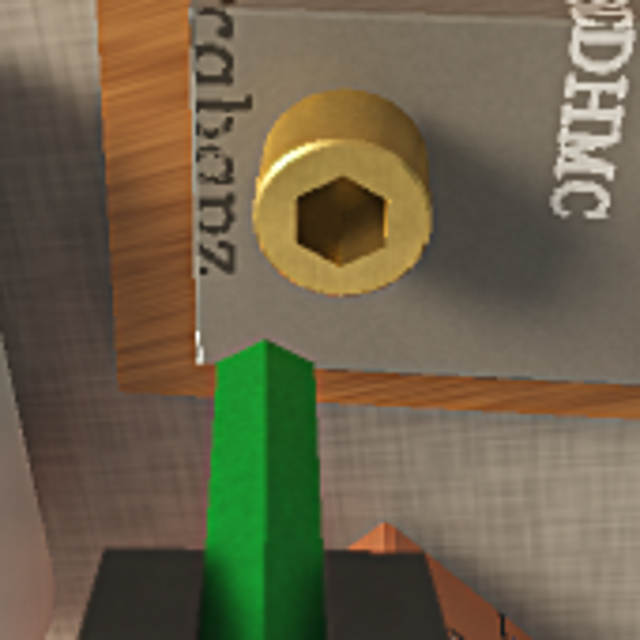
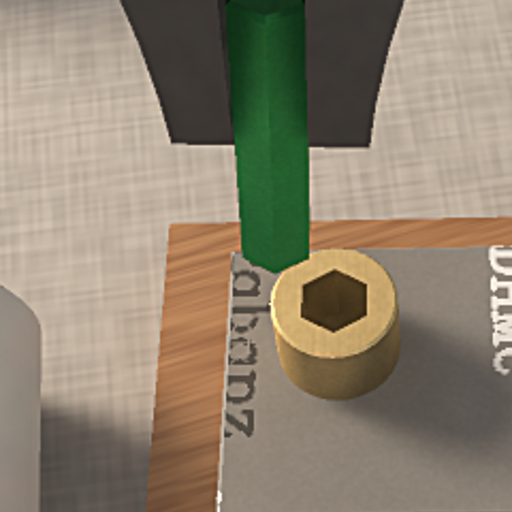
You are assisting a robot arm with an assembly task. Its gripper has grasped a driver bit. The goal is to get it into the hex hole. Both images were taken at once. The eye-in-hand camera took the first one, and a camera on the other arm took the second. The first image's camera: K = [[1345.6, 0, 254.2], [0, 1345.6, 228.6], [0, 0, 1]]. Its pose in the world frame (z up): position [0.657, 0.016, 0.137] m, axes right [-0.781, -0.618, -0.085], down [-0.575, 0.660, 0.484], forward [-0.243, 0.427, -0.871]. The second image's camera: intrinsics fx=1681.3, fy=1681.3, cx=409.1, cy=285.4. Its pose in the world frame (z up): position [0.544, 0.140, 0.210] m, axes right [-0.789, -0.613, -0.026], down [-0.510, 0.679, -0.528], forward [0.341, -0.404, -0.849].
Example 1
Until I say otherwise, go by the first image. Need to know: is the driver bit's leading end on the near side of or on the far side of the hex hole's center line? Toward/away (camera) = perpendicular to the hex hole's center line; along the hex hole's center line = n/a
far side
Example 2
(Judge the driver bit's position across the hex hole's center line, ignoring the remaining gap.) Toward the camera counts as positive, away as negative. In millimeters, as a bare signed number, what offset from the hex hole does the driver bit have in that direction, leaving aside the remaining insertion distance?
-4.4
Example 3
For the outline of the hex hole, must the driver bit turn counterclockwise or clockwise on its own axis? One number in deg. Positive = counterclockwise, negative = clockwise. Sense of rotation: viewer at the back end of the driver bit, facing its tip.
0
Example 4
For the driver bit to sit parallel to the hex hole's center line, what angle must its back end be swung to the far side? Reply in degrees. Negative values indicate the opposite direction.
0
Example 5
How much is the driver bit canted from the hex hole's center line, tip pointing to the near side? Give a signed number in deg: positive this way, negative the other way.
0
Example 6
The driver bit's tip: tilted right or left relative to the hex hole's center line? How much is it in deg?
4° left
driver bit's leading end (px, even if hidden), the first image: (265, 381)
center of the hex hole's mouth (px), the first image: (341, 222)
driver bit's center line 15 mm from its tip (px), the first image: (264, 508)
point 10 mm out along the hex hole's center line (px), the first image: (338, 280)
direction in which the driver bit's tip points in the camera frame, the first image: [0.01, -0.48, 0.87]
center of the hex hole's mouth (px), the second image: (333, 300)
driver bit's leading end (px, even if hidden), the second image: (276, 244)
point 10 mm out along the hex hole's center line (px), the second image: (328, 257)
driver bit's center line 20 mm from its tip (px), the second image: (272, 139)
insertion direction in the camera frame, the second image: [0.03, 0.53, 0.85]
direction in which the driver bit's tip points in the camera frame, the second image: [-0.05, 0.53, 0.85]
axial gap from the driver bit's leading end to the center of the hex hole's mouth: 19.1 mm
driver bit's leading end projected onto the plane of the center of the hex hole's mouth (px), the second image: (290, 329)
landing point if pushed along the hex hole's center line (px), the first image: (282, 259)
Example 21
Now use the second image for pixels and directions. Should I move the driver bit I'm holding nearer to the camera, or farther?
I should move it farther.
